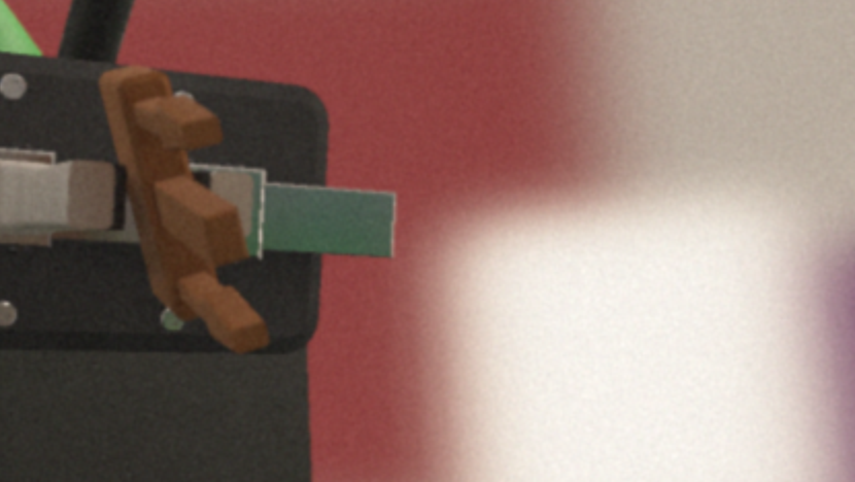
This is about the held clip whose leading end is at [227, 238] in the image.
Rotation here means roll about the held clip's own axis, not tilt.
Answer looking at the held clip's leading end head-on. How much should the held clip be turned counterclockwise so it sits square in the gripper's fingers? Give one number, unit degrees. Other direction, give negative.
-19
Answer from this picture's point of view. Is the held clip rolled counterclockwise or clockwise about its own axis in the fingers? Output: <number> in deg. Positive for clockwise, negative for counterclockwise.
-19
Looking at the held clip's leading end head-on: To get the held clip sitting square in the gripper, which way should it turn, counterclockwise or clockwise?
clockwise
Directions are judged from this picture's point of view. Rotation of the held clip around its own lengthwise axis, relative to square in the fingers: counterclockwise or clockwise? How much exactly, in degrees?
counterclockwise, 19°
